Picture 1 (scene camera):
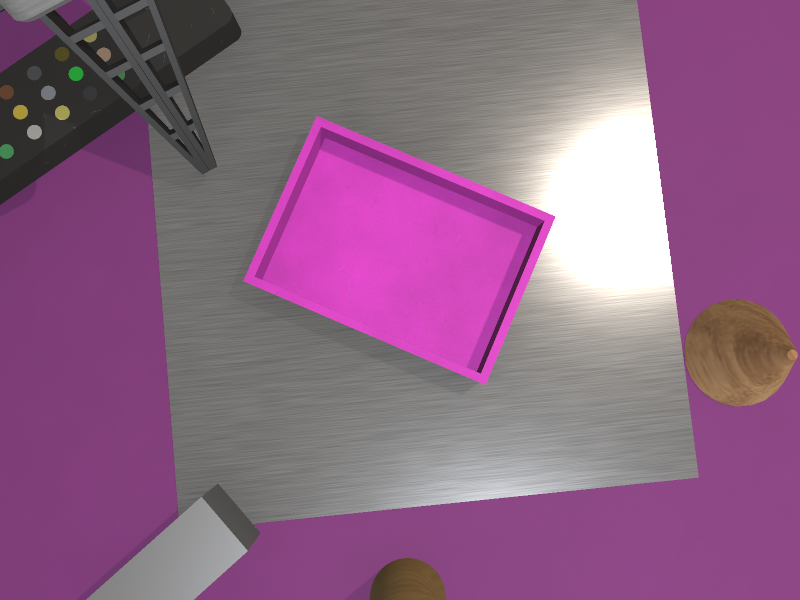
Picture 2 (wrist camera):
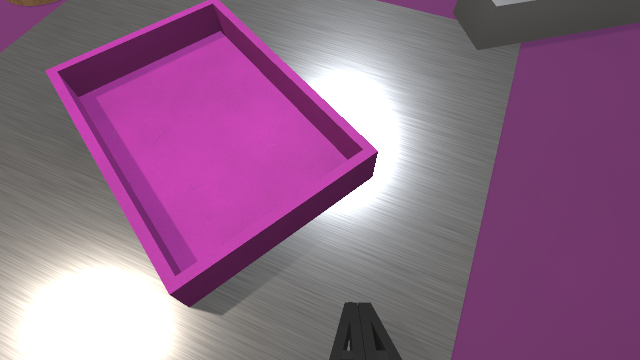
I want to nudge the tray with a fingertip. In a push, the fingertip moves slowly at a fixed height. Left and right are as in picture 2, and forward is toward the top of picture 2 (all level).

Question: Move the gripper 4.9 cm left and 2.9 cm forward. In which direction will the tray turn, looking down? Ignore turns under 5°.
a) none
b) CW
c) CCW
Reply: b
